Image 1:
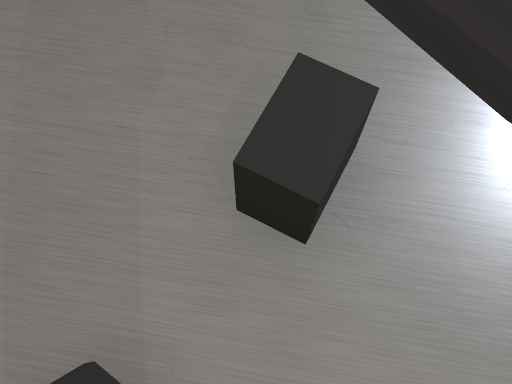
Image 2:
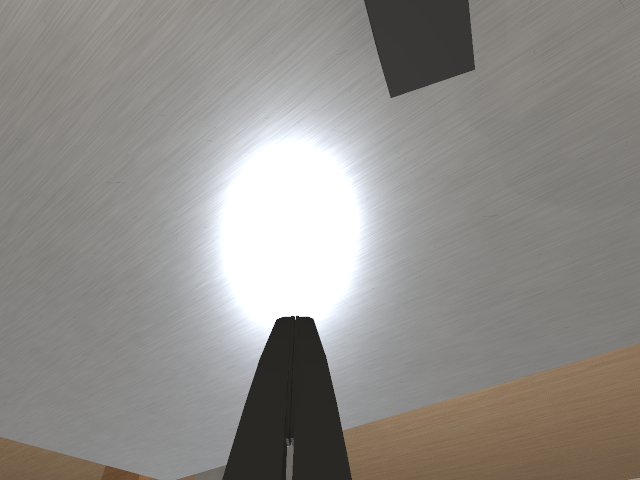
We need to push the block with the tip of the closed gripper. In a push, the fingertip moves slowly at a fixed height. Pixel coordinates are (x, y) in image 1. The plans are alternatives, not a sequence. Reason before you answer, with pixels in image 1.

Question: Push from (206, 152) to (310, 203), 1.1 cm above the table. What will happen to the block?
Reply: Center of mass: (302, 153)
Looking along the push, its line passes 1.5 cm right of the center of mass.
Pushing on the right turns it counterclockwise.
Answer: It slides, and turns counterclockwise by about 55° (seen from above).

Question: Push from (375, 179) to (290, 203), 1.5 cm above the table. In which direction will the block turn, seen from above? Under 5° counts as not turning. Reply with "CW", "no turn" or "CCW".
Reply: Center of mass: (302, 153)
Looking along the push, its line passes 1.8 cm left of the center of mass.
Pushing on the left turns it clockwise.
Answer: CW

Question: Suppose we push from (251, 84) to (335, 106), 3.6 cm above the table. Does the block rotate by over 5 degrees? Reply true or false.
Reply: Center of mass: (302, 153)
Looking along the push, its line passes 2.9 cm left of the center of mass.
Pushing on the left turns it clockwise.
Answer: true
